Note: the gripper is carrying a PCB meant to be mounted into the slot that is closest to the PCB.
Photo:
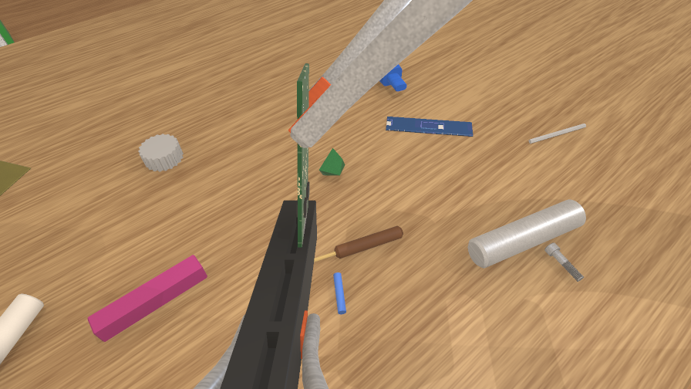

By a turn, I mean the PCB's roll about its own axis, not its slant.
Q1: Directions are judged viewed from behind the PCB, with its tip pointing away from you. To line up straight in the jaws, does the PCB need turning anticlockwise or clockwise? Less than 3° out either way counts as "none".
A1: none

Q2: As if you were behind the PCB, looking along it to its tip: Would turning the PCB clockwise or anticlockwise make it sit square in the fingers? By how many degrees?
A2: 0°
